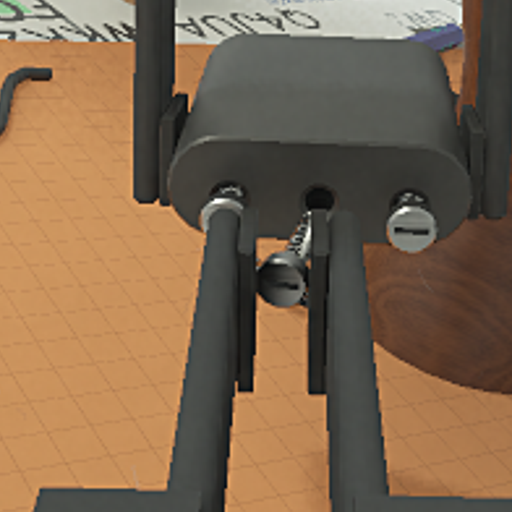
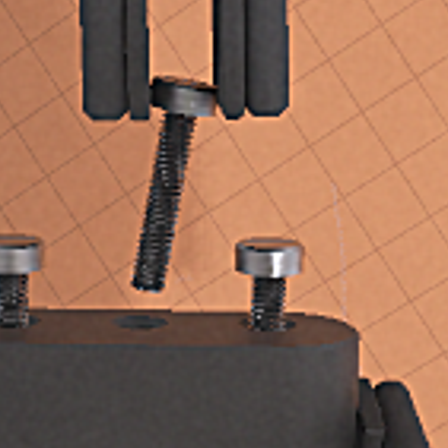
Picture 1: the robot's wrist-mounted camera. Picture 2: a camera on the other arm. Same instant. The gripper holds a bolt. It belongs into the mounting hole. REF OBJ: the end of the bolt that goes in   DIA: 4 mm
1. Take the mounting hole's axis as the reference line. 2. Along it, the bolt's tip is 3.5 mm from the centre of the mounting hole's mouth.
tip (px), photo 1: (313, 222)
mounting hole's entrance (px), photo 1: (319, 203)
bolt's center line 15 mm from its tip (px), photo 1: (293, 261)
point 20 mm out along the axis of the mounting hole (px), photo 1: (316, 257)
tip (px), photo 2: (147, 288)
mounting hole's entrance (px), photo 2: (139, 322)
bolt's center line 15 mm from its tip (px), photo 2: (171, 157)
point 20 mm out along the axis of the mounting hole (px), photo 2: (141, 143)
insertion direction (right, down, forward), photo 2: [-0.01, 0.97, 0.23]
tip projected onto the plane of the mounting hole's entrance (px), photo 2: (146, 318)
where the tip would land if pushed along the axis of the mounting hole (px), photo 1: (313, 214)
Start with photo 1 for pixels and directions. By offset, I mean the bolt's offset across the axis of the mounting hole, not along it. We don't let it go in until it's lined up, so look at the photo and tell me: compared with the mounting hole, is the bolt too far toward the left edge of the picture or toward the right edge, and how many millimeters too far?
Toward the left edge, 1 mm
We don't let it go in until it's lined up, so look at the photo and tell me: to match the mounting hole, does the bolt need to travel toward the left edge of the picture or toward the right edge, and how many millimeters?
Toward the right edge, 1 mm
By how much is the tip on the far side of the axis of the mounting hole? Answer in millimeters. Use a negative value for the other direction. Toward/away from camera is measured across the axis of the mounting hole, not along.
2
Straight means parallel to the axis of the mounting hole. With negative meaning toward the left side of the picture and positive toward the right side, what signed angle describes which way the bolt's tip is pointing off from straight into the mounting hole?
+10°
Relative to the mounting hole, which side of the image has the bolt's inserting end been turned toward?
Right
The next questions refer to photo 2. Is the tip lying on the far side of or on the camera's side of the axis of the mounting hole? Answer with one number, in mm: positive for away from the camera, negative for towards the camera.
2
